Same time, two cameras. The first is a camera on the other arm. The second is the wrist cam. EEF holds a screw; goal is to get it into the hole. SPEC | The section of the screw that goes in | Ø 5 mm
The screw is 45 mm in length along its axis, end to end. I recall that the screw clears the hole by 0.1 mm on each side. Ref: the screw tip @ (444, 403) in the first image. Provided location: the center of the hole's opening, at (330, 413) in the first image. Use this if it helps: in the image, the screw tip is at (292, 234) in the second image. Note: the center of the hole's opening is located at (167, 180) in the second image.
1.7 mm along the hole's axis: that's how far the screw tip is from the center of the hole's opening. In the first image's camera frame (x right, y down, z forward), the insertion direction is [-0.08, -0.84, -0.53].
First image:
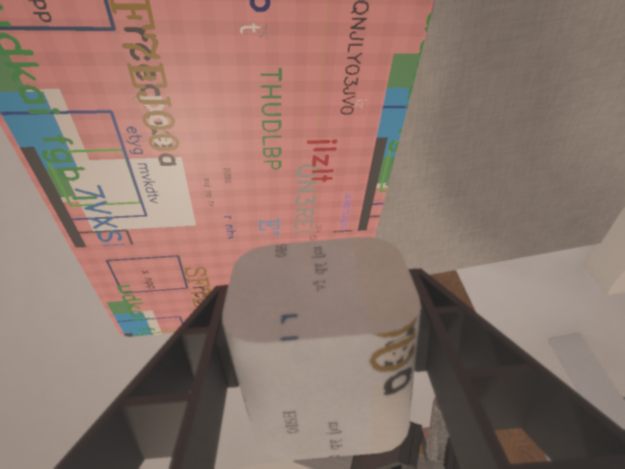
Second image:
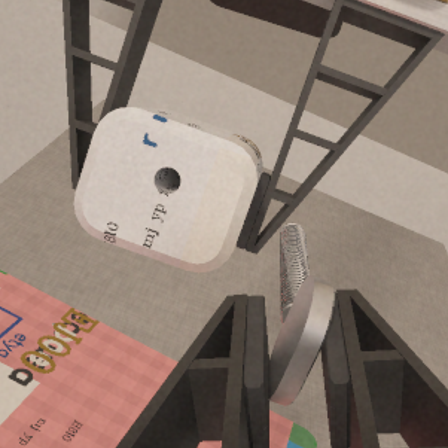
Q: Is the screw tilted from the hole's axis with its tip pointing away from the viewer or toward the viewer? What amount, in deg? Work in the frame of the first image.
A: 11° toward
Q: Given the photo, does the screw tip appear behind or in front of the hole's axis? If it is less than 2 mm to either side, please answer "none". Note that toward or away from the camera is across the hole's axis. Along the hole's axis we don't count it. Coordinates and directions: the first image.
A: behind
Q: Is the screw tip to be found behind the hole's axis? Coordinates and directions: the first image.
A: yes
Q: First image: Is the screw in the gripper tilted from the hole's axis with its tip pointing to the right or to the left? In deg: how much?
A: 2° left
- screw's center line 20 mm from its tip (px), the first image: (437, 436)
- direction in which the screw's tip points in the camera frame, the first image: [-0.14, -0.72, -0.67]
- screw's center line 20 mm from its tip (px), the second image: (295, 280)
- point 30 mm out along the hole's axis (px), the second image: (129, 202)
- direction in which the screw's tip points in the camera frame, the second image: [0.01, -0.35, 0.94]
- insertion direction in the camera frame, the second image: [0.02, -0.16, 0.99]
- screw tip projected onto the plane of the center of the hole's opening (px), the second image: (292, 232)
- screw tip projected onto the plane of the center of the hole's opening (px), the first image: (444, 398)
